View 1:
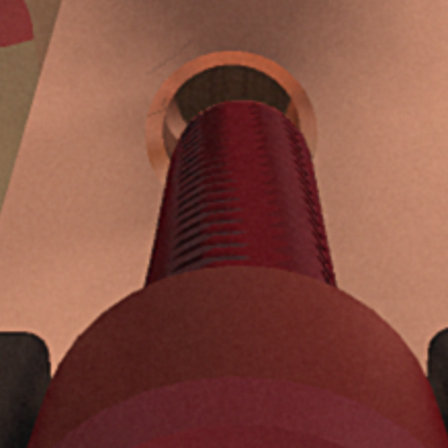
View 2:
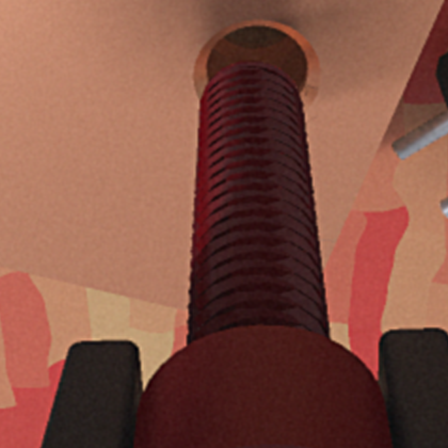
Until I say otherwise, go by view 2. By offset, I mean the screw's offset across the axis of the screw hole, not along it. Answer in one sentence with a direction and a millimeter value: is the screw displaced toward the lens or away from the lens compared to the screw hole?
It is displaced 1 mm toward the lens.
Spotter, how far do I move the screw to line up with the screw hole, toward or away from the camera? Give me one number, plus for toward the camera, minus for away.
-1 mm
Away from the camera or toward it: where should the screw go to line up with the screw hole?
Away from it
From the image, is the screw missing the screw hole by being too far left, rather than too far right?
Yes
